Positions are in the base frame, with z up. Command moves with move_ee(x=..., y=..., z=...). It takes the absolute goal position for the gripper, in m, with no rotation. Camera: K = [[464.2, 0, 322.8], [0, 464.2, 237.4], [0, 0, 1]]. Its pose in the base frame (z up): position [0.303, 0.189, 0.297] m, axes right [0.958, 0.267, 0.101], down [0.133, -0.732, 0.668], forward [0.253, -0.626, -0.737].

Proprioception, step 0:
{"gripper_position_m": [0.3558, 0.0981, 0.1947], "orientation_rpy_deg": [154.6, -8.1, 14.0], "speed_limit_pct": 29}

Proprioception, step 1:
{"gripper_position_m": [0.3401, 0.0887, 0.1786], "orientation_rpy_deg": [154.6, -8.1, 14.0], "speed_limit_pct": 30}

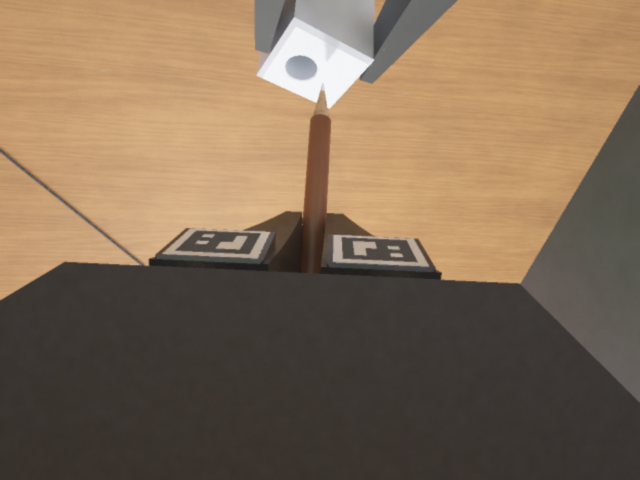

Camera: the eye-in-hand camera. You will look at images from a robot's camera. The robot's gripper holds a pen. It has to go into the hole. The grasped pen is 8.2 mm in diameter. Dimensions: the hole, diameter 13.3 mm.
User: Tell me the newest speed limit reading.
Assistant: 30%

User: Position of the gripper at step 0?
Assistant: [0.3558, 0.0981, 0.1947]

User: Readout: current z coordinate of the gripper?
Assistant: 0.1786 m

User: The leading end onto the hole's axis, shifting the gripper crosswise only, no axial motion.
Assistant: move_ee(x=0.3312, y=0.0861, z=0.1771)
